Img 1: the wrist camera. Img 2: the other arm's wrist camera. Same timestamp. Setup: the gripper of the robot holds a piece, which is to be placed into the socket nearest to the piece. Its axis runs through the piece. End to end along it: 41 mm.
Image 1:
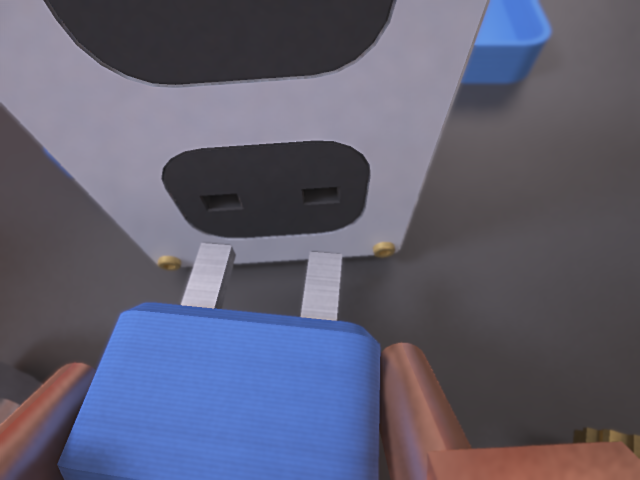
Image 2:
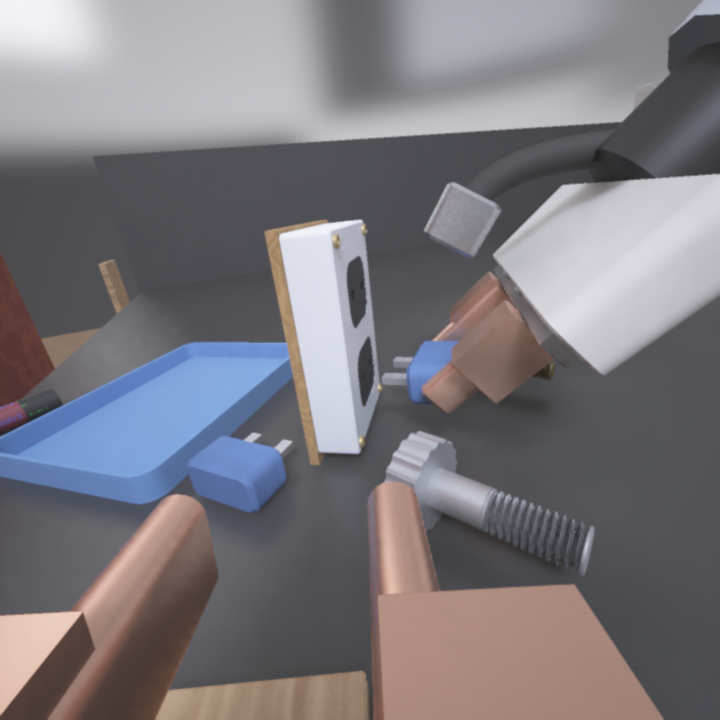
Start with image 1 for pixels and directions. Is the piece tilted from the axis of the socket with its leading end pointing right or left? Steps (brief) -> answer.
Leading end at (272, 251)
30 mm back along its center line: (238, 416)
If it were straight, that would be at (270, 418)
The difference has a component of 32.5 px left
At about 6.4 px/mm, that's 32.5 / 6.4 = 5.1 mm
Its tail end leans asin(5.1 / 30) = 10° that way, so its leading end points right
Final answer: right
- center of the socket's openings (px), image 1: (271, 199)
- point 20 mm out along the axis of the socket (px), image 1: (270, 284)
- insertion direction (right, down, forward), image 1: [-0.05, -0.86, 0.52]
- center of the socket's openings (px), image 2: (366, 370)
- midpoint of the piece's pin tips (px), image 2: (388, 370)
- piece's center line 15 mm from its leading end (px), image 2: (414, 370)
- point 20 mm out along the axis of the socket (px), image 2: (401, 370)
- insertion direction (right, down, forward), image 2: [-0.97, 0.02, 0.23]
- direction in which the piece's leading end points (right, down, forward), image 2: [-0.92, -0.01, 0.39]
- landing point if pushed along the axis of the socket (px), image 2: (366, 370)
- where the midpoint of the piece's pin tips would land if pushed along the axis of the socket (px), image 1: (272, 199)
